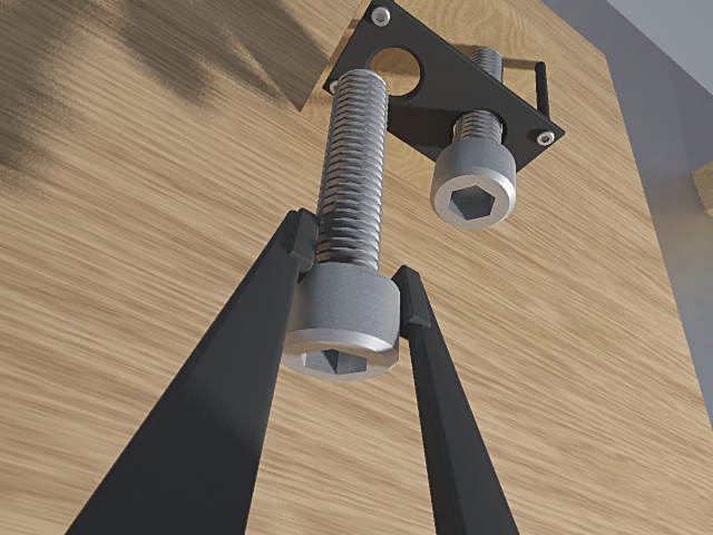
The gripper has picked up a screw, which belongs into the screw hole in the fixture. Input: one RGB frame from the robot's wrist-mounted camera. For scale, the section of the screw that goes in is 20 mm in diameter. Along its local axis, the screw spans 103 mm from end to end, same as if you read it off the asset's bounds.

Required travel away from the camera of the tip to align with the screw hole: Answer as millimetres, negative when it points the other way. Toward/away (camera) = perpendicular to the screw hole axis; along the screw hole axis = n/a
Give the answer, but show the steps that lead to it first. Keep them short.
Tip at [361, 92], screw hole at [394, 75]
Gap along the axis ≈ 22.9 mm
Pushed straight in, it lands at [373, 61]
Its miss has a component of 4.8 px closer to the camera
Scale that way ≈ 2.39 px/mm
Offset = 4.8 / 2.39 = 2.0 mm
Answer: +2.0

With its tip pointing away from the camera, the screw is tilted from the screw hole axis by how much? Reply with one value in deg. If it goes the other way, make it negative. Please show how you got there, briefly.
If it were straight, the screw would be seen about 32° from end-on
It's seen about 36° from end-on
Its rear end leans 36 - 32 = 4° farther from the camera, so its tip points closer to the camera
Answer: -4

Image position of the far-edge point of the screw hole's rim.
[385, 96]

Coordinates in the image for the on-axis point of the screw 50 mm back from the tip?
[351, 195]

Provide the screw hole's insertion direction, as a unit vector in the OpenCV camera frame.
[0.22, -0.77, 0.60]

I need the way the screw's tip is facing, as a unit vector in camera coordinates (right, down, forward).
[0.07, -0.84, 0.53]

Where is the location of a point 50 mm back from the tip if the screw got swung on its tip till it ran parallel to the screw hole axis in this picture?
[326, 180]

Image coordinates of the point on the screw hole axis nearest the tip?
[384, 106]
